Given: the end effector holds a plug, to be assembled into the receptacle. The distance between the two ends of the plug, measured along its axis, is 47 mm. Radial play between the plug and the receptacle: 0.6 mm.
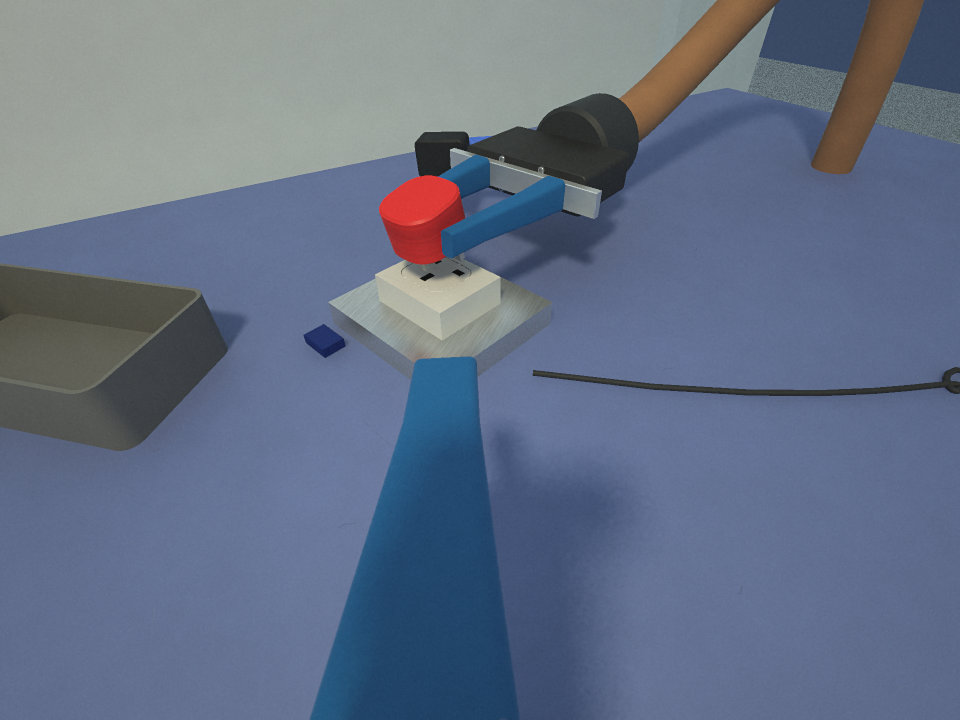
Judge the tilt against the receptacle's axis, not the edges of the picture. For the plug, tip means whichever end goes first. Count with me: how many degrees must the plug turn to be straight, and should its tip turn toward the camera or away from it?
8.7 degrees, toward the camera.
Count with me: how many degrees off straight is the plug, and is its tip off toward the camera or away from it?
8.7 degrees, away from the camera.
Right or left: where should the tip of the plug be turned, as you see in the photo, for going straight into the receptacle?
left
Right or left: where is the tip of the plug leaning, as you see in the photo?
right
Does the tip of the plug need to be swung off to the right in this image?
No.
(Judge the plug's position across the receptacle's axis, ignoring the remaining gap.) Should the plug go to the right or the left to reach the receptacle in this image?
The left
